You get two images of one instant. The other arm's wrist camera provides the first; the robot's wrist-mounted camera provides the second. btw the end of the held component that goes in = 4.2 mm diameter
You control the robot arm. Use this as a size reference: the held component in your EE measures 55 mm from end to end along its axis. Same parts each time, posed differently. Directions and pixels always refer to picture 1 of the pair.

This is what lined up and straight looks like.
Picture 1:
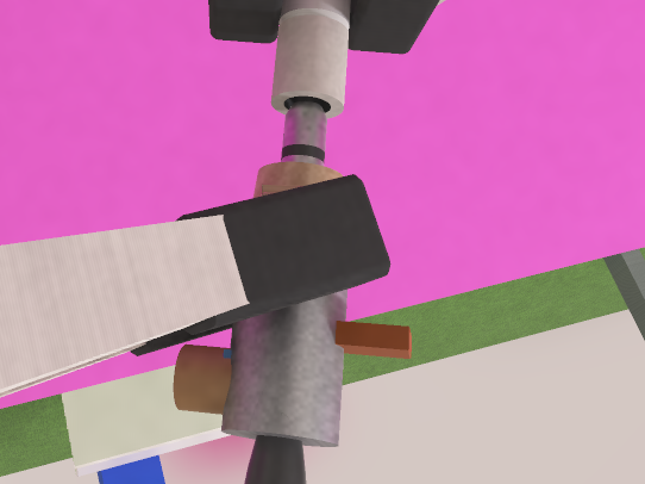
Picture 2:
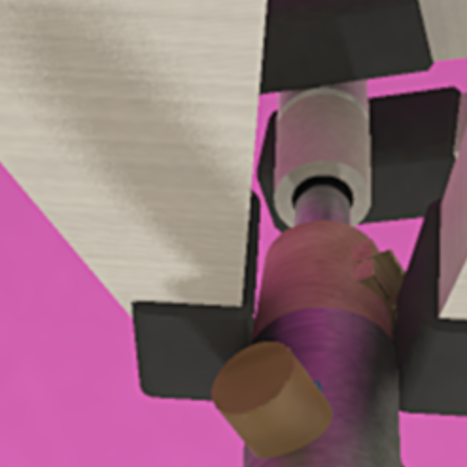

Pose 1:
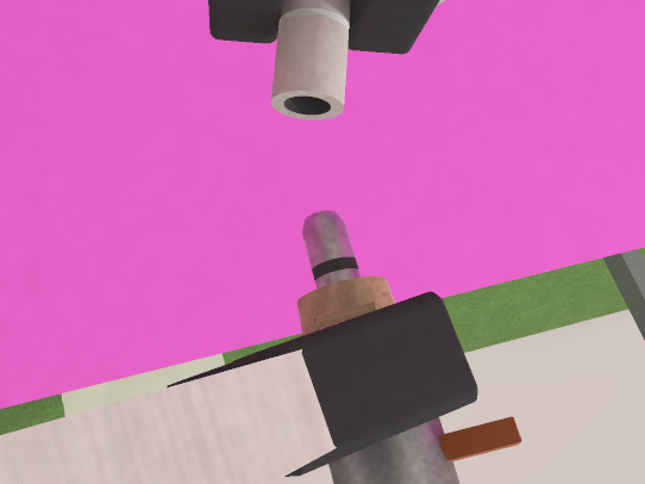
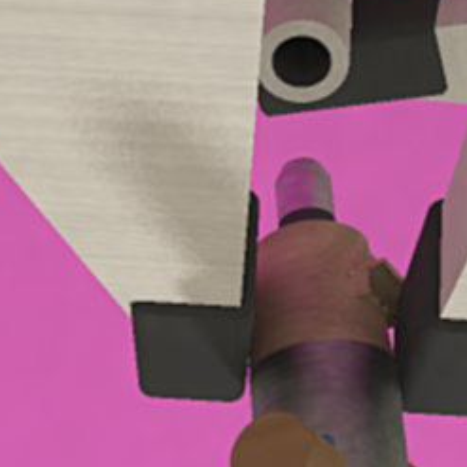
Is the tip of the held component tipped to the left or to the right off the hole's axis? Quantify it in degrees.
19° left
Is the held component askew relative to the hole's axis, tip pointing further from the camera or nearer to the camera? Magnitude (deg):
1° further
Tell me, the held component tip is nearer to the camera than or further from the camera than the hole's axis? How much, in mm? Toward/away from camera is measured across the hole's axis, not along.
0 mm
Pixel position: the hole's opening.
[307, 105]
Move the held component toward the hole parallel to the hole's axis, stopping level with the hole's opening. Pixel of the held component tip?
[327, 108]
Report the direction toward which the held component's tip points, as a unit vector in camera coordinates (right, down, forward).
[-0.21, -0.86, 0.46]

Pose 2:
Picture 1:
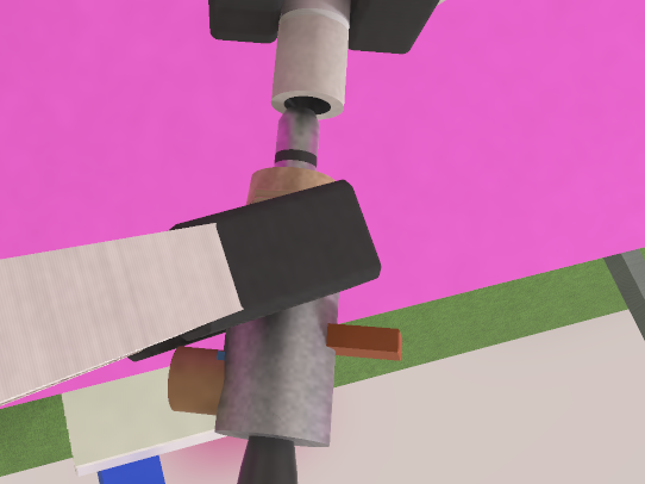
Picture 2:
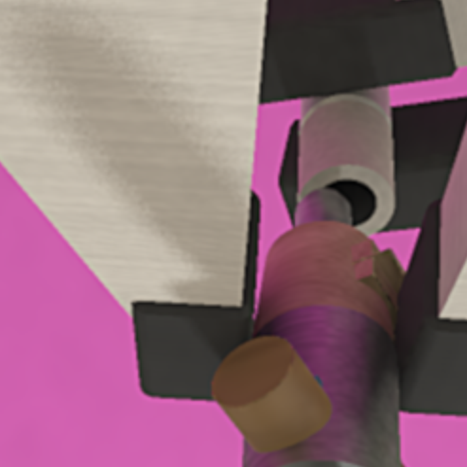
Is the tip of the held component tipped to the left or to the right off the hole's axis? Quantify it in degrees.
0°
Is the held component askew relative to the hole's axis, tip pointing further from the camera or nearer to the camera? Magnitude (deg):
0°
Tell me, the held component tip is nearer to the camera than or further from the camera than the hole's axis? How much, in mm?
2 mm further
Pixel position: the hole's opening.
[307, 105]
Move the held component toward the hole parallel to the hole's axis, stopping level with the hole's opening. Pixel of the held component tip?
[300, 111]
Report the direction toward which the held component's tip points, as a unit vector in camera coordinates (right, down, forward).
[0.12, -0.90, 0.43]

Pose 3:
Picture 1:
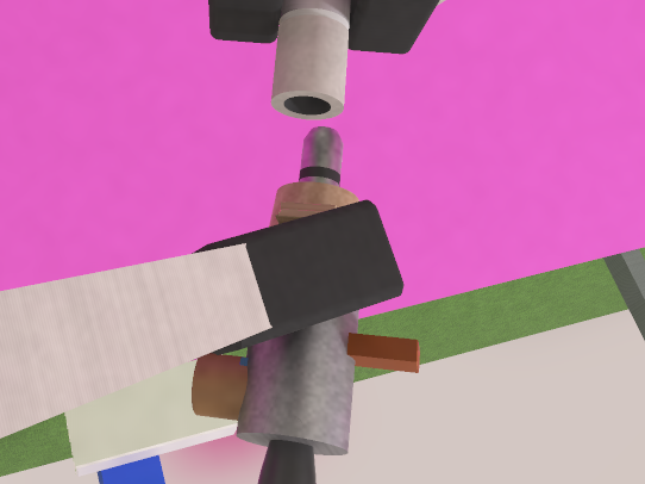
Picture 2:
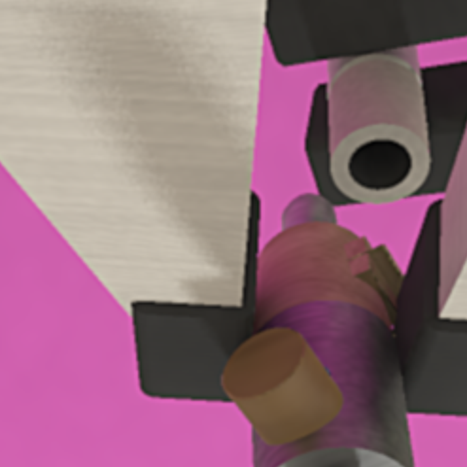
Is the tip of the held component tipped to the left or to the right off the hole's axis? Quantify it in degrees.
2° right
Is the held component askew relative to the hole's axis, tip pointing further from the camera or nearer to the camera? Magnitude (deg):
3° further
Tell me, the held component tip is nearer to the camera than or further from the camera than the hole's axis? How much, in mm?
6 mm further
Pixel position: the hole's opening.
[307, 105]
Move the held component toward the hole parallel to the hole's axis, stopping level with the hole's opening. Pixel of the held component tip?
[324, 130]
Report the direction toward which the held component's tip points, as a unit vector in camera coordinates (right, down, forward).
[0.15, -0.87, 0.47]

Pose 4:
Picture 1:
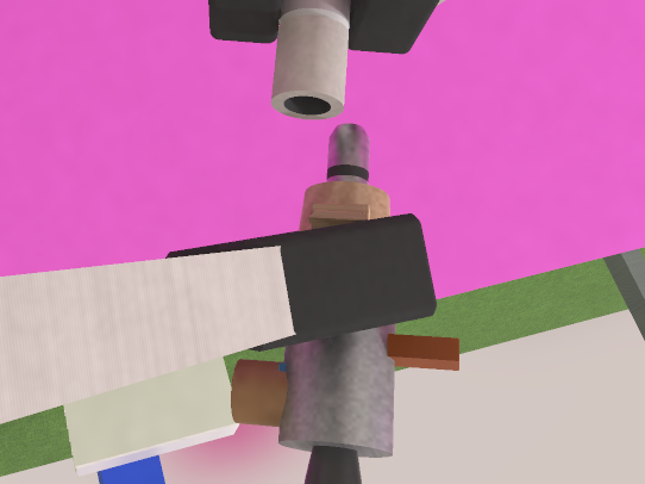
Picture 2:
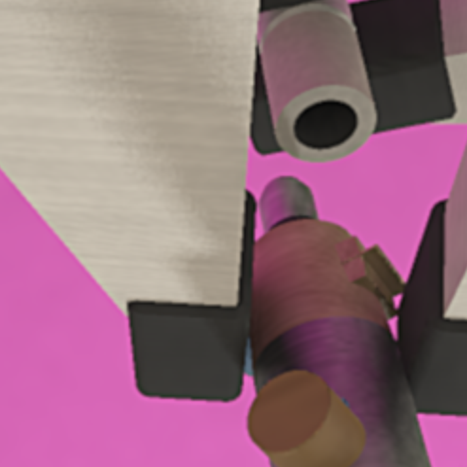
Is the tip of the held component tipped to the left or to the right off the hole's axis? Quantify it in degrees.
1° left
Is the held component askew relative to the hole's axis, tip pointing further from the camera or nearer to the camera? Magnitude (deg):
2° further
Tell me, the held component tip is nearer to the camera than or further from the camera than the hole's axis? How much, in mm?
5 mm further
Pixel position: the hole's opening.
[307, 105]
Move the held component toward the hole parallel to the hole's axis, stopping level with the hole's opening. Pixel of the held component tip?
[349, 127]
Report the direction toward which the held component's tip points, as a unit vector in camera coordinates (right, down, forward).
[0.11, -0.88, 0.46]

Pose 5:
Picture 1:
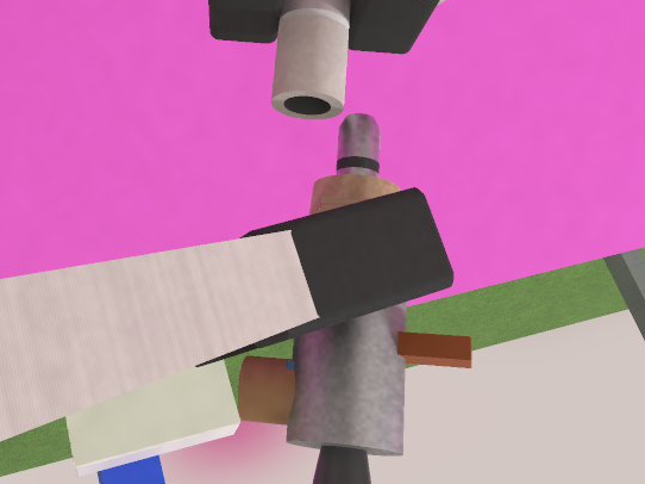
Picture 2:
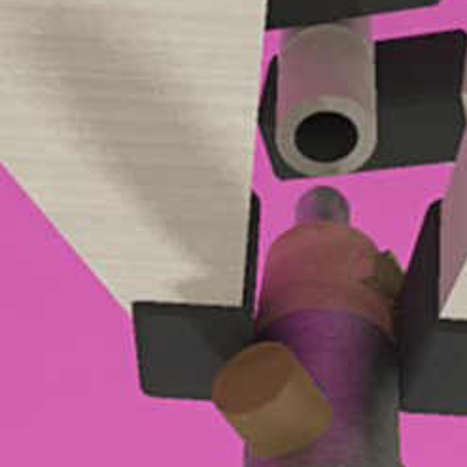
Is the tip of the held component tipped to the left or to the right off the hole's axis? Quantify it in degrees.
0°
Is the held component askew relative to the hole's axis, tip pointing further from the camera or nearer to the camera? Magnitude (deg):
0°
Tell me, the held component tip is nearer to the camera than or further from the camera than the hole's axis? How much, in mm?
2 mm further
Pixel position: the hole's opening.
[307, 105]
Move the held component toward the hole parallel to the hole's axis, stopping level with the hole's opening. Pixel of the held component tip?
[360, 117]
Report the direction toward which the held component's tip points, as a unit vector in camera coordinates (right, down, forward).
[0.11, -0.90, 0.42]
